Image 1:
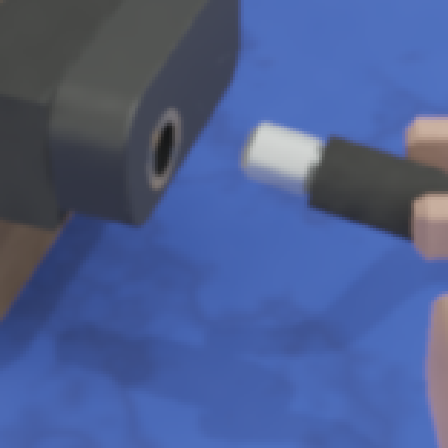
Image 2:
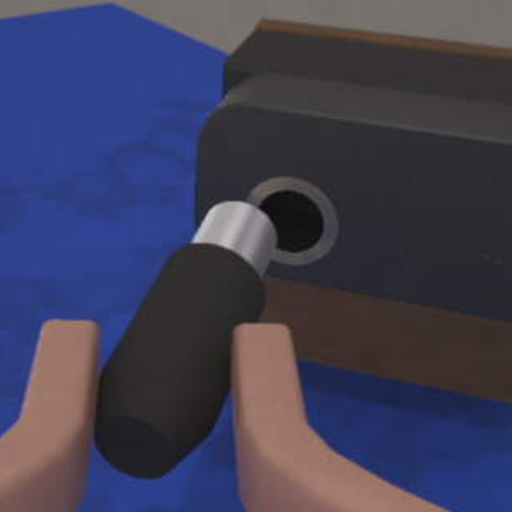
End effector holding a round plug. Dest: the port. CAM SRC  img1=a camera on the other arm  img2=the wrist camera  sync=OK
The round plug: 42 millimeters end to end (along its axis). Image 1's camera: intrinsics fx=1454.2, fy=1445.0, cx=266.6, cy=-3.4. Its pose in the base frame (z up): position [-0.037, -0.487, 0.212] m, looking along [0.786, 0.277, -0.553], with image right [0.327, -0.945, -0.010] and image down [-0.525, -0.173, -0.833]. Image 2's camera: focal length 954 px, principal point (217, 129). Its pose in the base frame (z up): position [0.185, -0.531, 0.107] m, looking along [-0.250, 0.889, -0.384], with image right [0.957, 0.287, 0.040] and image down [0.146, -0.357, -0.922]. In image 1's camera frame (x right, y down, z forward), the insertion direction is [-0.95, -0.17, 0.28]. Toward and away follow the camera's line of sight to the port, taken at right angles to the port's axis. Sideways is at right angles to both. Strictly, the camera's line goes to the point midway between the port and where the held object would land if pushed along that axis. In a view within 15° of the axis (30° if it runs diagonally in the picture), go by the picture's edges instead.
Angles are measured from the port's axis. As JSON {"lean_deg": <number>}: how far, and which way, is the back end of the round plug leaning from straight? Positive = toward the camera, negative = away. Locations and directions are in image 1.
{"lean_deg": -4.6}
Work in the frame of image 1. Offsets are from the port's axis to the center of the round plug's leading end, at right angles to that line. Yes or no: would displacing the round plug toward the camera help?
No
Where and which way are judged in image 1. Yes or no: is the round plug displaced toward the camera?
Yes
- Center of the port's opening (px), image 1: (164, 148)
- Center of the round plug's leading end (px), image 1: (248, 147)
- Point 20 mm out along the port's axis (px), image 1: (263, 170)
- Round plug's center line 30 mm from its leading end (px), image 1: (405, 198)
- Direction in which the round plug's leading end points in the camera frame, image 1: [-0.93, -0.29, 0.21]
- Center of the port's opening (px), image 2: (289, 221)
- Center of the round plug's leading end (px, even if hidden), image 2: (243, 227)
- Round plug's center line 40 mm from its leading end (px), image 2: (139, 436)
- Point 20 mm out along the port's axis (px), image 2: (259, 284)
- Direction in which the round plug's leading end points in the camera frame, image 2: [0.30, -0.47, 0.83]
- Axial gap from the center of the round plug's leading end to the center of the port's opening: 18 mm
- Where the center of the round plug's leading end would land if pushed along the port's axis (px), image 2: (273, 175)
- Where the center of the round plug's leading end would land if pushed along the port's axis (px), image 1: (155, 127)
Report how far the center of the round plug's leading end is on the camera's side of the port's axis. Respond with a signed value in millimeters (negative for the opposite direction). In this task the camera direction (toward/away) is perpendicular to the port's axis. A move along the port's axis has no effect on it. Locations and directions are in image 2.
6
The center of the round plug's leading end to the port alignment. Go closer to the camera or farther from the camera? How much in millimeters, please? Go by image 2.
Farther, 6 mm
